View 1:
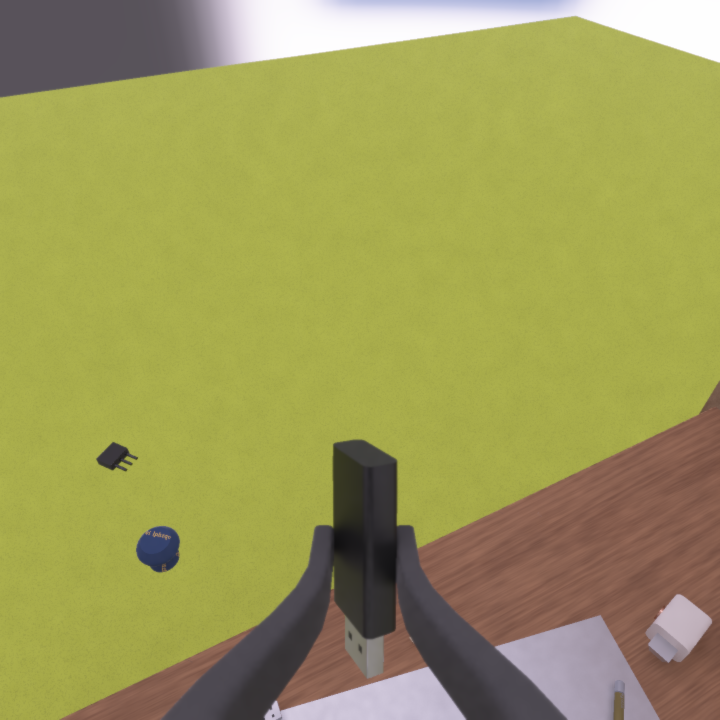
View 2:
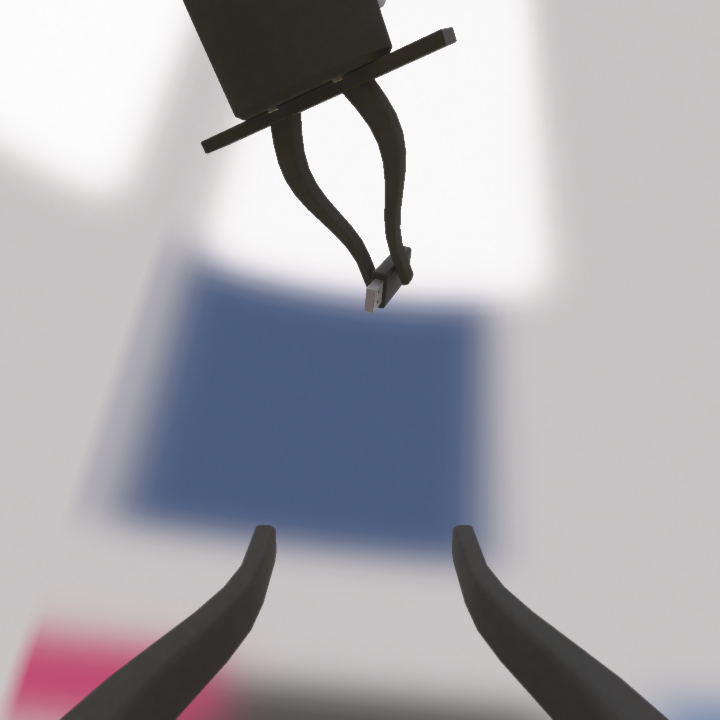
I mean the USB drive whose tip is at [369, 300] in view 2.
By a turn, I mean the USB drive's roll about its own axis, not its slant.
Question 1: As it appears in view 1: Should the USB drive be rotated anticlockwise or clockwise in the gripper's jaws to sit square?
Clockwise
